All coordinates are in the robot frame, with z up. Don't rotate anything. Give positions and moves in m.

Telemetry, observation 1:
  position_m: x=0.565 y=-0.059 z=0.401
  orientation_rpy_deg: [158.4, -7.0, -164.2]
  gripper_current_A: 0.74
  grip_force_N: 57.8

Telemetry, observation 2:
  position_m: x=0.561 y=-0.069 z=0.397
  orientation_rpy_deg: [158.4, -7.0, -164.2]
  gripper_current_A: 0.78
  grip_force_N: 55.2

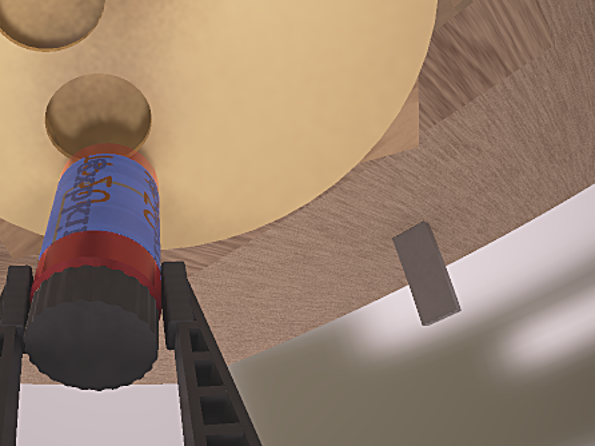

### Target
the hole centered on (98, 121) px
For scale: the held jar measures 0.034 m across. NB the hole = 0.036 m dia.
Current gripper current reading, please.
0.78 A

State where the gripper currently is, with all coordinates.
x=0.561 y=-0.069 z=0.397
